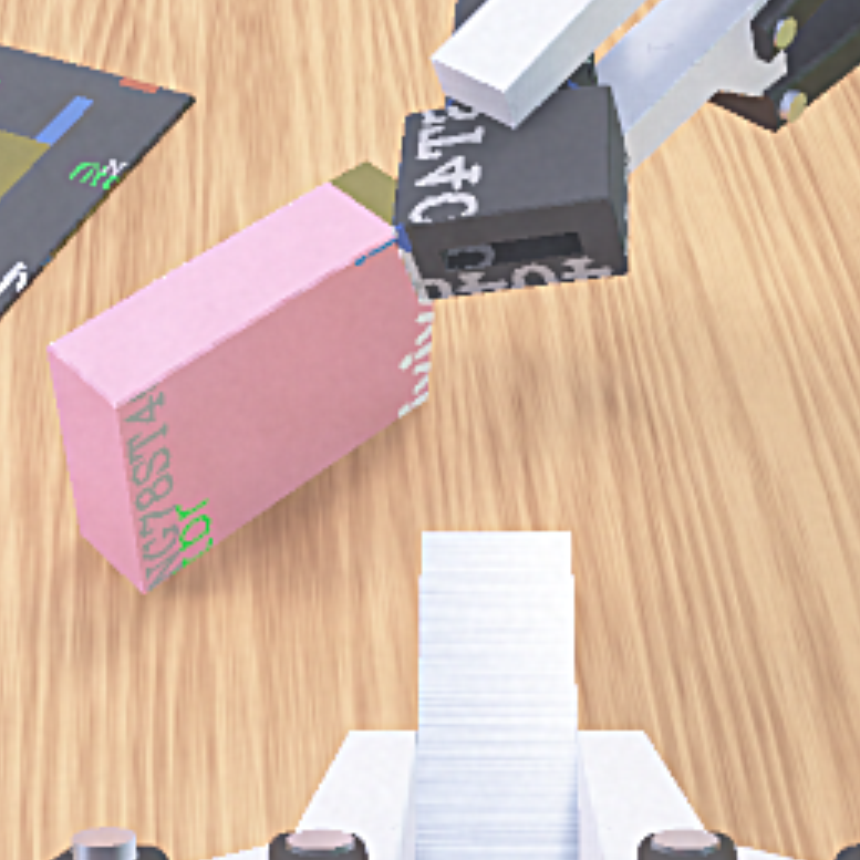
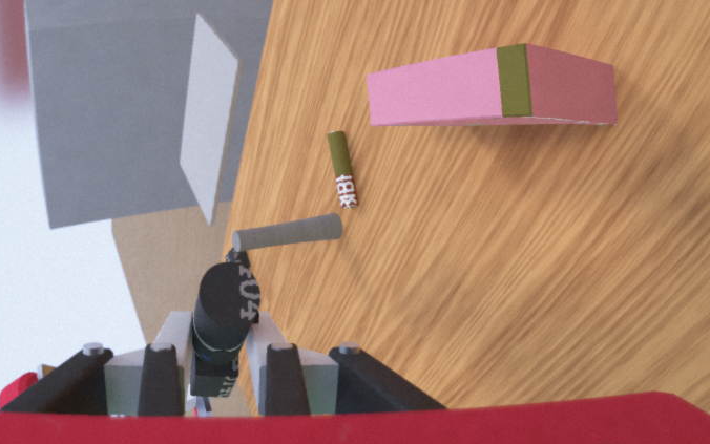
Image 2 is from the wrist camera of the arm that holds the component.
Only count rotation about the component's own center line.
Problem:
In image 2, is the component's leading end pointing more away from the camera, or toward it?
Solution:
away
